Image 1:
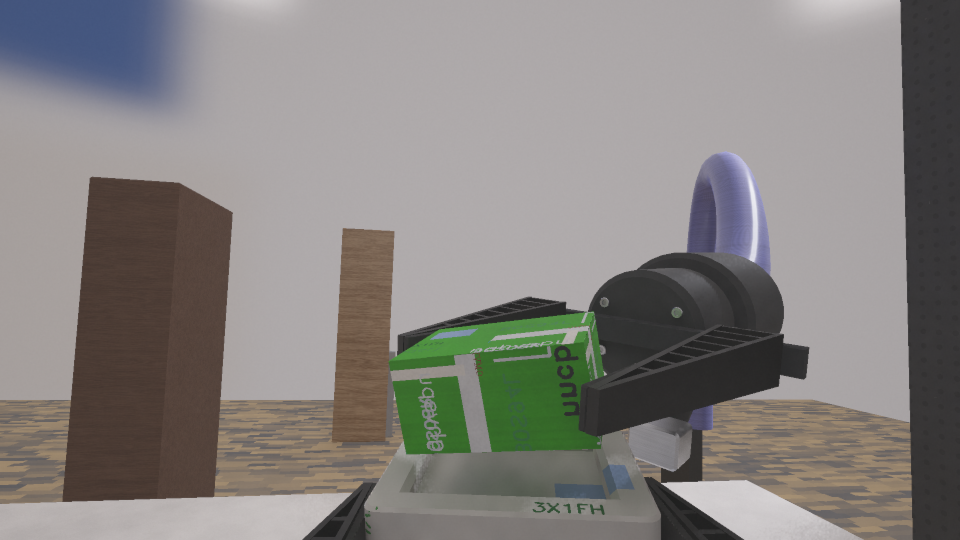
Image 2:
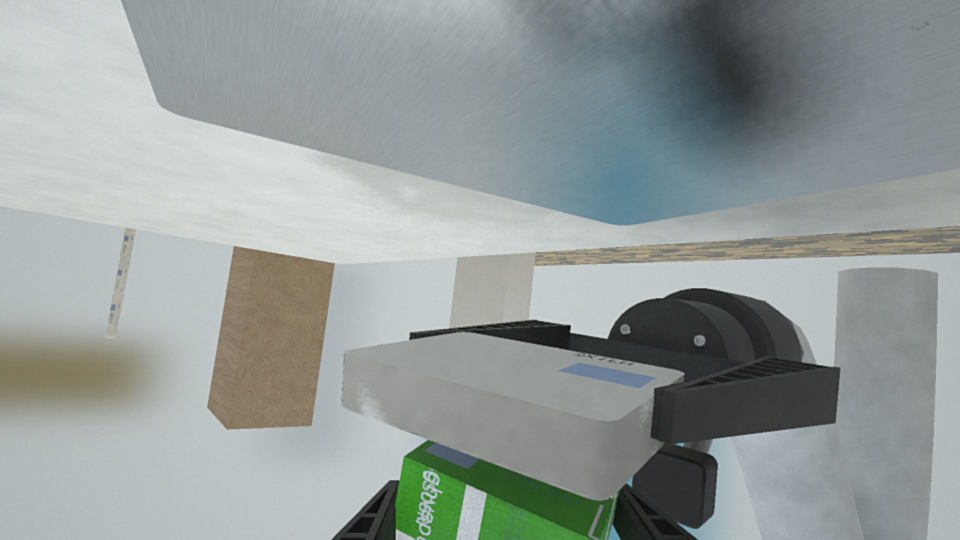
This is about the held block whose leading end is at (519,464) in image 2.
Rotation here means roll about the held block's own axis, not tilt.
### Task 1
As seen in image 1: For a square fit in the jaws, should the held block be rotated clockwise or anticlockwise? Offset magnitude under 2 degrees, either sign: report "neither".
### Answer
clockwise
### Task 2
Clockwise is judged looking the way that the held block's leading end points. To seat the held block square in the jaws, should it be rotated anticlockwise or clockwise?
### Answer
clockwise
